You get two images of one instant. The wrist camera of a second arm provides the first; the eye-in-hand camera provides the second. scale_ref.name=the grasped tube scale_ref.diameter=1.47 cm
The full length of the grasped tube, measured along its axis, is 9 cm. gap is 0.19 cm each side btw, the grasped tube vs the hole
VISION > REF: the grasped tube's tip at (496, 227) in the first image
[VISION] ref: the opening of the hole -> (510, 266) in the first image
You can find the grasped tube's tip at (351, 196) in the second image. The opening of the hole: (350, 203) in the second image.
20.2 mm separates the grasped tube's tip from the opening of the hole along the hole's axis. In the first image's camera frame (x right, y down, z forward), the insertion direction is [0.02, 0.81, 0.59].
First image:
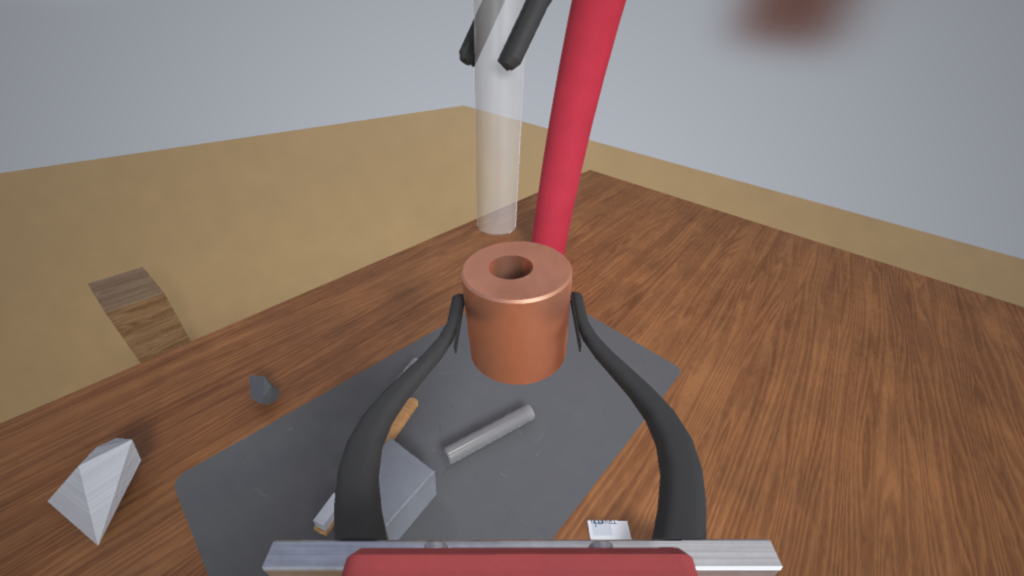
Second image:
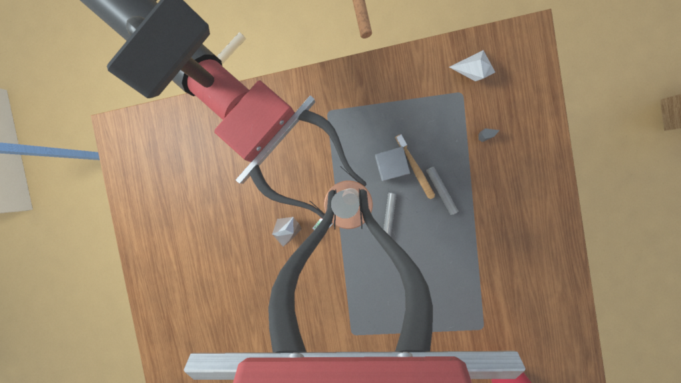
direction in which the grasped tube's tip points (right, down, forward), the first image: [-0.04, 0.81, 0.58]
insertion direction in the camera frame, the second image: [0.04, 0.03, 1.00]

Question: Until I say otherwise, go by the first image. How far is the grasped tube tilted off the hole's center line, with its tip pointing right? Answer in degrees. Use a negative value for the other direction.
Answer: -4

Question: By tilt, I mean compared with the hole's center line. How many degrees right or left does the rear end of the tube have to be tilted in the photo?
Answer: 4° left.

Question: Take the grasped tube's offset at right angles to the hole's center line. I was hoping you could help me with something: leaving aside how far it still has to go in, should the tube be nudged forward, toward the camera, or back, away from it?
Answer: back
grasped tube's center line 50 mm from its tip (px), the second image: (348, 199)

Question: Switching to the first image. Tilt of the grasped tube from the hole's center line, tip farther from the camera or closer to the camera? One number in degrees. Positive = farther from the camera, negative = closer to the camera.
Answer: 0
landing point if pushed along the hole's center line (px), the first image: (498, 272)
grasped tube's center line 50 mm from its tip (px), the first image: (499, 77)
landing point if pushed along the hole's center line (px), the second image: (350, 196)
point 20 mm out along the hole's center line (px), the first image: (509, 223)
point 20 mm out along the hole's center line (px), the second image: (350, 203)

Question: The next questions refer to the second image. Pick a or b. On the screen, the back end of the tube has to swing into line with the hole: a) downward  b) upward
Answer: b

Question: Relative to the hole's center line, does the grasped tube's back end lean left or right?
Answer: left

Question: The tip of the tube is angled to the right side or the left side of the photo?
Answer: It is angled to the right side.
